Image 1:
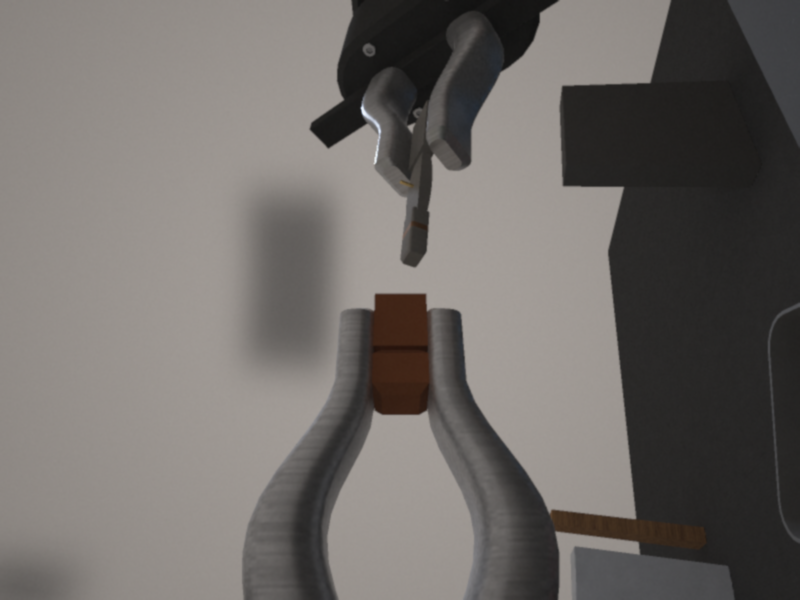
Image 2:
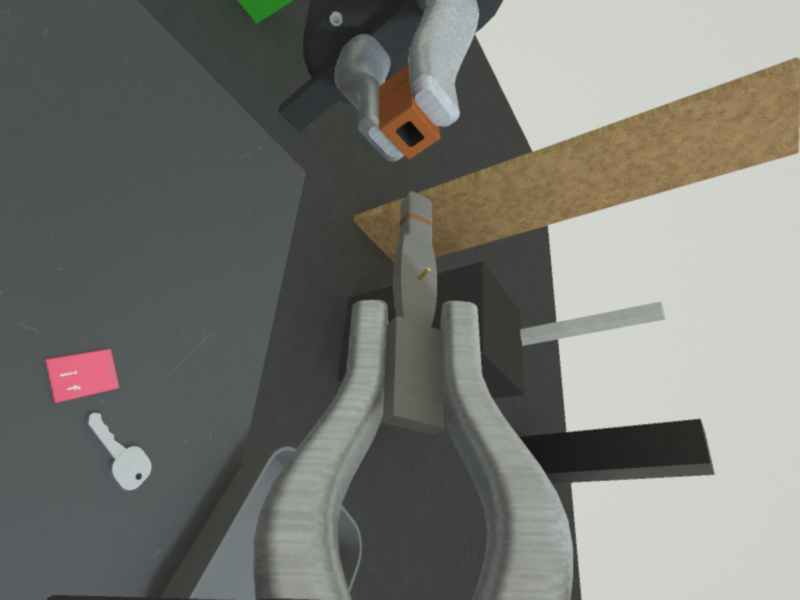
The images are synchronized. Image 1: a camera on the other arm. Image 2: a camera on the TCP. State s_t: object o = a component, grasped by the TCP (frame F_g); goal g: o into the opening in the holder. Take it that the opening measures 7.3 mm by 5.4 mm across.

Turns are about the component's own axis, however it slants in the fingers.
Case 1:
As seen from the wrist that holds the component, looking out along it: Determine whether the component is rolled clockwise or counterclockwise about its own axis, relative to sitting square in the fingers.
clockwise
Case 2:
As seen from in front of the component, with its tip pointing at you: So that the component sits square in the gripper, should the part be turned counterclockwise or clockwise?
clockwise
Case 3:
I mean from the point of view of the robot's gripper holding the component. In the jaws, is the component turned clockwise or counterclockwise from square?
clockwise
